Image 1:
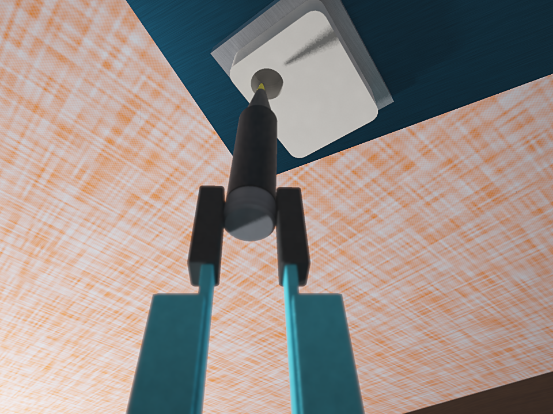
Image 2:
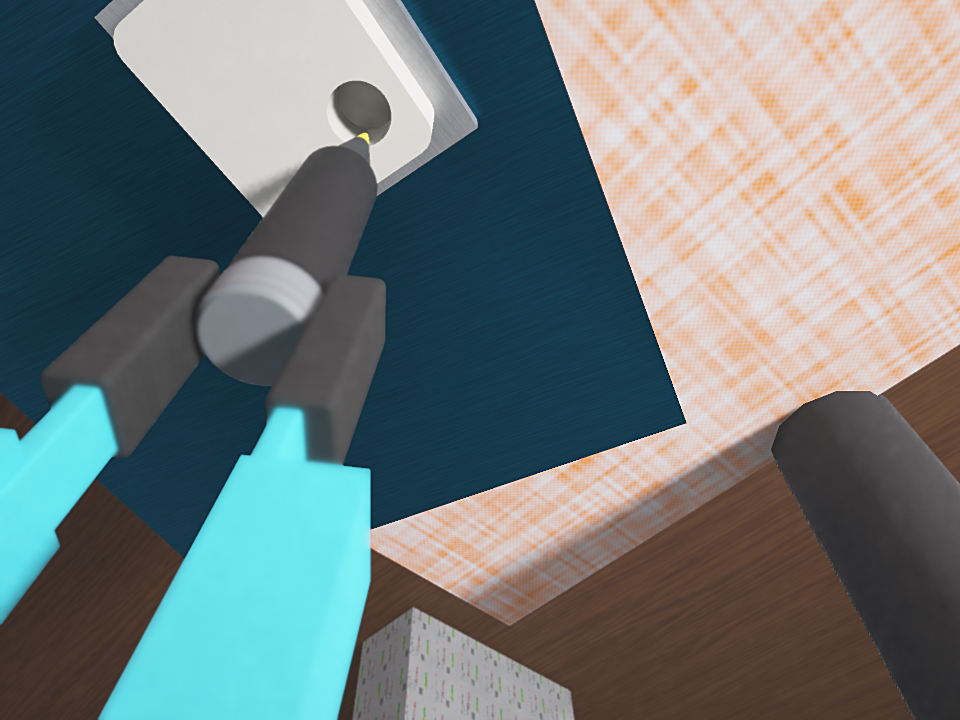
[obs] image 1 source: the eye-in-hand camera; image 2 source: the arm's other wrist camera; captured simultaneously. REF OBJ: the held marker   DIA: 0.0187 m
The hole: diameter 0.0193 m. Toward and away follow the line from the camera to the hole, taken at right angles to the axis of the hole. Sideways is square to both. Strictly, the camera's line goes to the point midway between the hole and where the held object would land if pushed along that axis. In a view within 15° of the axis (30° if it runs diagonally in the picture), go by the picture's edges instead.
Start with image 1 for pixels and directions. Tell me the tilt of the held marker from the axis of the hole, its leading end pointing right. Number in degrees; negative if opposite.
-2

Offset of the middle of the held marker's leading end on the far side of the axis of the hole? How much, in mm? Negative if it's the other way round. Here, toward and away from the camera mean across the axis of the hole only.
-3

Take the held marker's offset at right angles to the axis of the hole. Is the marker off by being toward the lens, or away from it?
Toward the lens, 3 mm.

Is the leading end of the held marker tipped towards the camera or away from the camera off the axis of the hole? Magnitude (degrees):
0°

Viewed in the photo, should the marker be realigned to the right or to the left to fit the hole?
Right

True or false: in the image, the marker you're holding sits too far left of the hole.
True
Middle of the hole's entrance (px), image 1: (267, 84)
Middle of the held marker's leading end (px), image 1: (261, 85)
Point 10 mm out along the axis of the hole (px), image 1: (266, 92)
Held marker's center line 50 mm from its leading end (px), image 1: (257, 132)
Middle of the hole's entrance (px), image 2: (359, 114)
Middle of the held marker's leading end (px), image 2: (364, 136)
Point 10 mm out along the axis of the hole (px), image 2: (354, 123)
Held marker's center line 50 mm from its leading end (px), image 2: (331, 198)
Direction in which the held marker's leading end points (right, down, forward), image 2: [0.01, -0.57, 0.82]
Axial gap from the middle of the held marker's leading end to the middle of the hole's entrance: 9 mm
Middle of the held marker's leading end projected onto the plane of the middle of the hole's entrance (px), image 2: (368, 127)
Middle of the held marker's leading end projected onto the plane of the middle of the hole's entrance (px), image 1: (262, 78)
